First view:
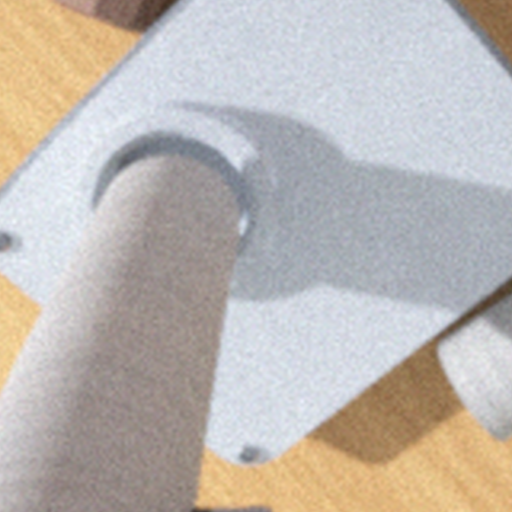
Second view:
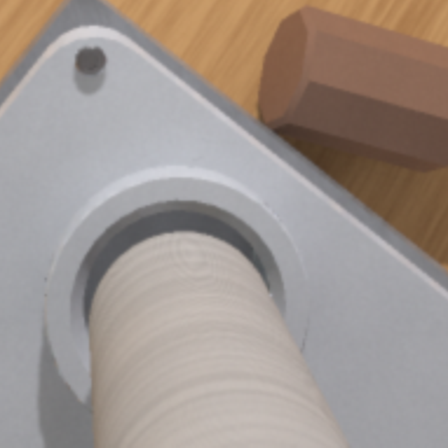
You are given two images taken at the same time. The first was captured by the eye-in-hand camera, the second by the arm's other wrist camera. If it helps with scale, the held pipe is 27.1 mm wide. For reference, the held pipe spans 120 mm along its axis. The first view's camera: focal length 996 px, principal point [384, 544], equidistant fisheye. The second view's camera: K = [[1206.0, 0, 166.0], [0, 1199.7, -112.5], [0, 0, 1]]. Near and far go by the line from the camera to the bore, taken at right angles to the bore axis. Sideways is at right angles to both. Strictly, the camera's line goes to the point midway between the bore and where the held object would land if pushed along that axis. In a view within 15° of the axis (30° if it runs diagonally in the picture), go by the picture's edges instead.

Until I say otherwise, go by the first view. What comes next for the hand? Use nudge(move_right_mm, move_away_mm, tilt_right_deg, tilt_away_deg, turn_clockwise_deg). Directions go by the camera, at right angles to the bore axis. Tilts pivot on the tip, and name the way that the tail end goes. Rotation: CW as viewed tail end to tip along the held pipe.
nudge(-0.1, -0.2, -1, 0, 0)
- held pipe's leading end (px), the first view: [169, 222]
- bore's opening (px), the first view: [174, 209]
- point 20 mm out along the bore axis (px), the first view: [159, 247]
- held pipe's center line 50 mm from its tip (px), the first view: [127, 343]
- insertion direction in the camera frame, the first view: [-0.05, -0.63, 0.77]
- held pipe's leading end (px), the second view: [181, 324]
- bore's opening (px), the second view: [178, 308]
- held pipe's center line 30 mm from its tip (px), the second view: [203, 407]
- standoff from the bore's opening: 7.0 mm
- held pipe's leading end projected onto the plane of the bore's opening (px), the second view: [177, 309]
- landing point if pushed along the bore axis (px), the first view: [174, 210]
